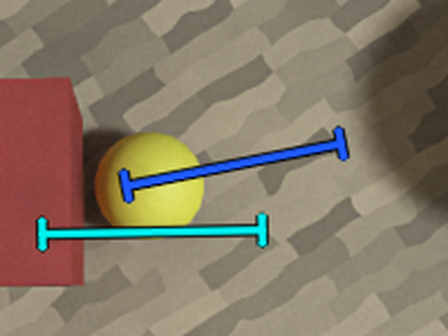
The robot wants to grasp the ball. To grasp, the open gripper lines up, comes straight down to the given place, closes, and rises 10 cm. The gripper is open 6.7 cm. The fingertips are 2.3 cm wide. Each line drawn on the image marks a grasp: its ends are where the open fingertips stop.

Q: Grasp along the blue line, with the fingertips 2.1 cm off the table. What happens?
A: A finger hits the ball on the way in.
